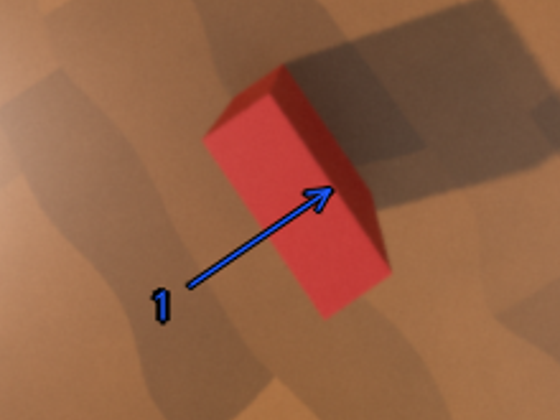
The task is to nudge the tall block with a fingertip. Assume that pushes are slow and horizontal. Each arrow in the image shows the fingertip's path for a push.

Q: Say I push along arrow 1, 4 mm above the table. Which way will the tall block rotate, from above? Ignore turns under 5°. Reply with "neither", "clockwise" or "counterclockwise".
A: counterclockwise
